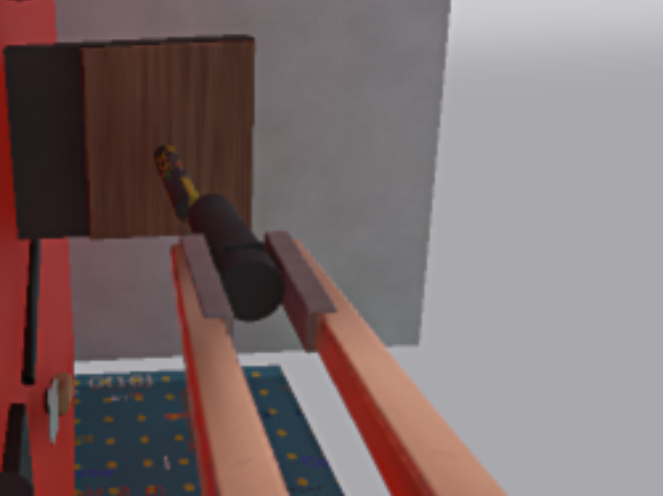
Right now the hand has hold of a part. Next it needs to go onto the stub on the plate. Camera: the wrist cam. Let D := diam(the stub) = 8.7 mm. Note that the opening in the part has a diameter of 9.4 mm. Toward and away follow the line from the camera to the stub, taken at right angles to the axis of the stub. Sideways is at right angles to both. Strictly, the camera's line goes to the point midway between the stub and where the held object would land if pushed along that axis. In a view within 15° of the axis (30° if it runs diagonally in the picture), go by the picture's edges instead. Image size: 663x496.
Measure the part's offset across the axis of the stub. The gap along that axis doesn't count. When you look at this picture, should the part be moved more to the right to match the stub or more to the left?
left

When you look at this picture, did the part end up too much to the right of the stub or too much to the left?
right

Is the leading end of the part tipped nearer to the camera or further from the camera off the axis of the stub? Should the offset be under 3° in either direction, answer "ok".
ok

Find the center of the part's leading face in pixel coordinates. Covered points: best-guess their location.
(211, 215)

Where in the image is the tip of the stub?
(189, 209)

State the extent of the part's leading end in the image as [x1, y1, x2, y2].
[187, 193, 234, 238]

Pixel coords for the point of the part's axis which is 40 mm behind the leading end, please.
(243, 277)

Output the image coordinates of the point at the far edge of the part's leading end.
(220, 235)

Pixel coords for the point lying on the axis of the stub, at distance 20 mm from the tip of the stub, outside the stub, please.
(200, 234)

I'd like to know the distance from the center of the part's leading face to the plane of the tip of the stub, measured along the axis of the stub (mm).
11.1 mm

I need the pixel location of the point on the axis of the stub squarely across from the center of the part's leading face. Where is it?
(195, 222)

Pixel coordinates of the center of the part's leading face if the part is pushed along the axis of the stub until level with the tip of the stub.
(204, 202)

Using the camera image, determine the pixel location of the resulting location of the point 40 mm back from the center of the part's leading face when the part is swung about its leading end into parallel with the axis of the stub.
(243, 277)
